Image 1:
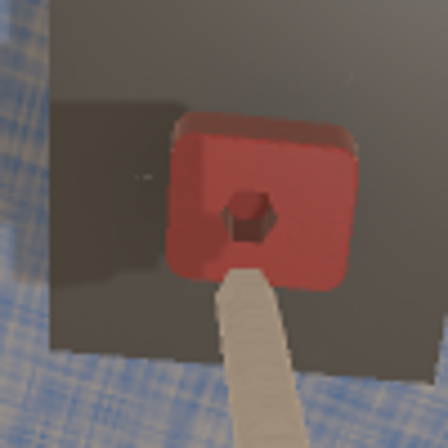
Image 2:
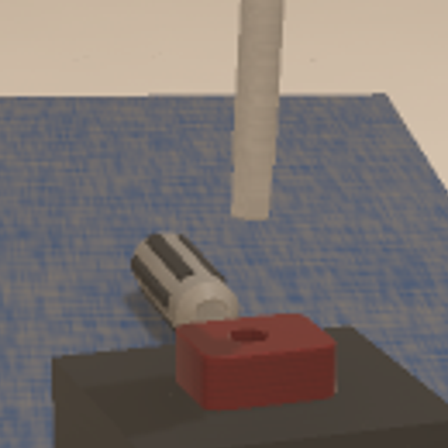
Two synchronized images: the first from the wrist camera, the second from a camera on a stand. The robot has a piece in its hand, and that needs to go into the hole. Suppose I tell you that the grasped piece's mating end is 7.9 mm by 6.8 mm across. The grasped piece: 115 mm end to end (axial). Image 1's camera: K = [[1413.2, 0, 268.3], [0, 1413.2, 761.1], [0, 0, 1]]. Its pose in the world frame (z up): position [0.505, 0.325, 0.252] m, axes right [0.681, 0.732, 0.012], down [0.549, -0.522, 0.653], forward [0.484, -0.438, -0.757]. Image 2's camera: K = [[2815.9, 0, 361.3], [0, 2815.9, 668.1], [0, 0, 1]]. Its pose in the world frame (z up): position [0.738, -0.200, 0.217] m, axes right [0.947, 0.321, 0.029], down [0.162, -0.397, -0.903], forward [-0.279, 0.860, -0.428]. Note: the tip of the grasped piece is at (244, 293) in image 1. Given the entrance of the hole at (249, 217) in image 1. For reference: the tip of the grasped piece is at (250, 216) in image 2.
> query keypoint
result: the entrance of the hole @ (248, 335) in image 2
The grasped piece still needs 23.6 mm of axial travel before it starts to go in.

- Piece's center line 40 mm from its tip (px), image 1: (268, 425)
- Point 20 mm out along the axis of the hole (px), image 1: (249, 271)
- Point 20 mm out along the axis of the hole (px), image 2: (249, 233)
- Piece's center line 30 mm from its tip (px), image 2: (259, 52)
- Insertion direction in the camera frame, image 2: [-0.03, 0.90, 0.43]
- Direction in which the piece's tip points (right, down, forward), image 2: [-0.07, 0.93, 0.37]
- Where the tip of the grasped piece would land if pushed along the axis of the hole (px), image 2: (248, 338)
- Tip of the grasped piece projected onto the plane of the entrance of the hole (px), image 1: (244, 228)

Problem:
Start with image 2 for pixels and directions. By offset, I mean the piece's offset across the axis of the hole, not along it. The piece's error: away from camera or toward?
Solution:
Toward the camera.
